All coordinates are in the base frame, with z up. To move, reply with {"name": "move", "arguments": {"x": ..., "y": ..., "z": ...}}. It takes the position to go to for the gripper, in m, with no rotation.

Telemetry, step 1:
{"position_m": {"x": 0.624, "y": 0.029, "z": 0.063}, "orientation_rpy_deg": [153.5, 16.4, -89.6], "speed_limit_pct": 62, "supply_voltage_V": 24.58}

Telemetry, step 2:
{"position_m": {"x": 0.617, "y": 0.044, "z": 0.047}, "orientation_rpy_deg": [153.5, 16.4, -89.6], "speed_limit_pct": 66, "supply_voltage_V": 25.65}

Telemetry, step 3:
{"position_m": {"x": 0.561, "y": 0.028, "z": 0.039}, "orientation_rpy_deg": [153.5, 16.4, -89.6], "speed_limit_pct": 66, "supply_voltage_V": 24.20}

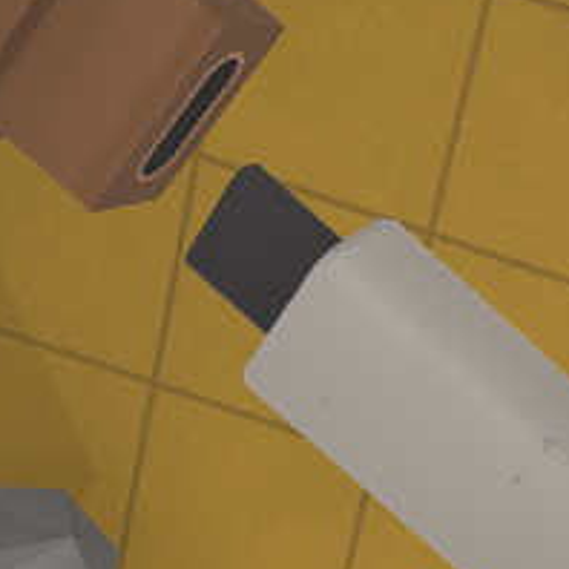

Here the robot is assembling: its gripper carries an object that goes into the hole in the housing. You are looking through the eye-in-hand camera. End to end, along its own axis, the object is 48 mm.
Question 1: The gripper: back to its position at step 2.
{"name": "move", "arguments": {"x": 0.617, "y": 0.044, "z": 0.047}}
